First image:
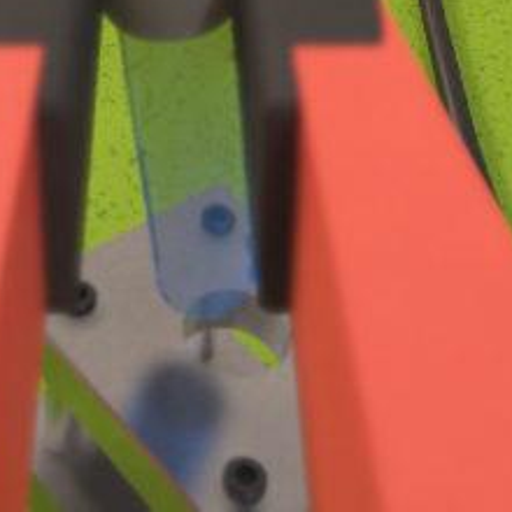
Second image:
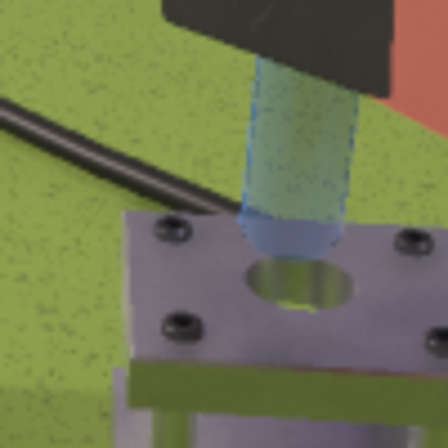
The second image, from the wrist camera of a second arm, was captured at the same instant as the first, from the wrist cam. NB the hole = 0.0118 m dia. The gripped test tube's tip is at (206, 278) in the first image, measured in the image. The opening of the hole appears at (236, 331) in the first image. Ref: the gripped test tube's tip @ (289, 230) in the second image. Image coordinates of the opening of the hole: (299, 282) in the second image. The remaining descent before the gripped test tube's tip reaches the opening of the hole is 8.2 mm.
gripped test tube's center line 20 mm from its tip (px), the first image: (191, 149)
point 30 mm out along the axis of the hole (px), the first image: (279, 109)
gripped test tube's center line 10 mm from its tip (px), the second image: (298, 157)
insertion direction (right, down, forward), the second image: [-0.01, 0.94, 0.34]
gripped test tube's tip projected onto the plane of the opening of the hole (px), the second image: (283, 299)
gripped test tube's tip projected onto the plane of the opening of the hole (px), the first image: (196, 335)
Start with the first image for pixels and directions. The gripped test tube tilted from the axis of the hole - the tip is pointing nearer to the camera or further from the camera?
further
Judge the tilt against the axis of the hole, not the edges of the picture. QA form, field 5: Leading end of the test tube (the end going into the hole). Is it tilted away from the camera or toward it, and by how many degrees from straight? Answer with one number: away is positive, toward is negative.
11°
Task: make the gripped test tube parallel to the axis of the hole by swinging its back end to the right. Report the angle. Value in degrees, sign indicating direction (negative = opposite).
10
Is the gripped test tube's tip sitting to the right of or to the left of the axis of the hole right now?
left
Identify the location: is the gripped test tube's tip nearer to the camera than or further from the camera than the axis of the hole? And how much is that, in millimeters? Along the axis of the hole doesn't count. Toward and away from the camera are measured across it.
1.8 mm nearer
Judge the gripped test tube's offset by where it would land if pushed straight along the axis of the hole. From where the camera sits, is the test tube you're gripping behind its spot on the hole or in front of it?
In front
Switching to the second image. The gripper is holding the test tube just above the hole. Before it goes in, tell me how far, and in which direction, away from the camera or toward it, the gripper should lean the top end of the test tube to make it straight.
15 degrees, away from the camera
